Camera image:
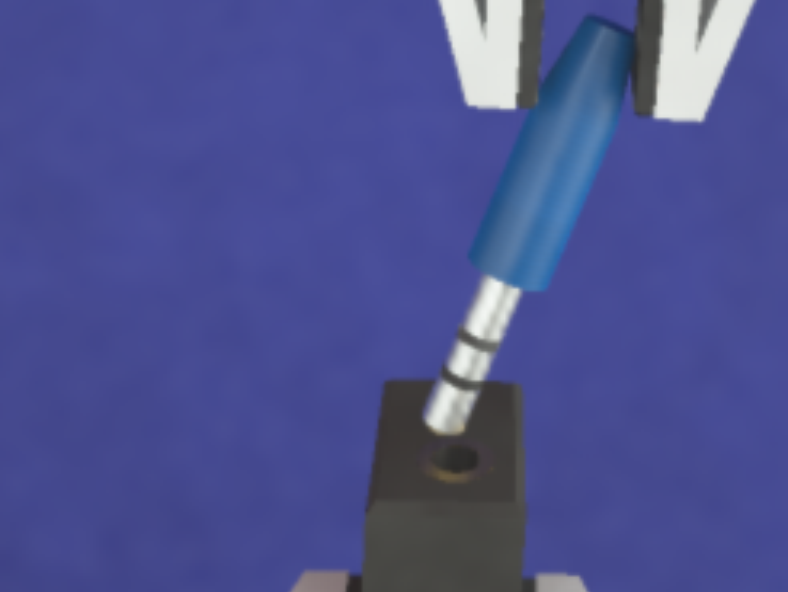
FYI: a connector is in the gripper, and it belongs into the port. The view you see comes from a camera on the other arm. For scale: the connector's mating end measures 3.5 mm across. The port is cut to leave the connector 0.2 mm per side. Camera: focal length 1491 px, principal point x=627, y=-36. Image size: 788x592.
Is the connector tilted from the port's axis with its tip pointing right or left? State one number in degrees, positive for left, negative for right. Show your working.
Tip at x=440, y=427
30 mm back along its center line: x=586, y=85
If it were straight, that would be at x=459, y=69
The difference has a component of 129.2 px right
At about 13.15 px/mm, that's 129.2 / 13.15 = 9.8 mm
Its rear end leans asin(9.8 / 30) = 19° that way, so its tip points left
Answer: 19
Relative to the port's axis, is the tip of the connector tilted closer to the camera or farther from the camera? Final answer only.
Closer
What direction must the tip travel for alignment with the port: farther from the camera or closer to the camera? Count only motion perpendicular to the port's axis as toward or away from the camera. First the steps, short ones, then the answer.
Tip at x=440, y=427, port at x=455, y=459
Gap along the axis ≈ 2.3 mm
Pushed straight in, it lands at x=438, y=452
Its miss has a component of 6.3 px farther from the camera
Scale that way ≈ 7.13 px/mm
Offset = 6.3 / 7.13 = 0.9 mm
Answer: Closer
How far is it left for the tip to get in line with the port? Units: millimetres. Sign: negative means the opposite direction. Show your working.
Tip at x=440, y=427, port at x=455, y=459
Gap along the axis ≈ 2.3 mm
Pushed straight in, it lands at x=438, y=452
Its miss has a component of 17.4 px left
Scale that way ≈ 12.62 px/mm
Offset = 17.4 / 12.62 = 1.4 mm
Answer: -1.4
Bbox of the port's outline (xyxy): [431, 445, 480, 473]
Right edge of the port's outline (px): x=480, y=459
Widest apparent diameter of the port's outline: 49 px
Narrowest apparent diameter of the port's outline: 28 px
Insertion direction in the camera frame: [-0.08, 0.97, 0.24]
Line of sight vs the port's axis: 57°
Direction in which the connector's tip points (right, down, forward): [-0.39, 0.91, 0.10]
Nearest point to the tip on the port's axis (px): x=457, y=433
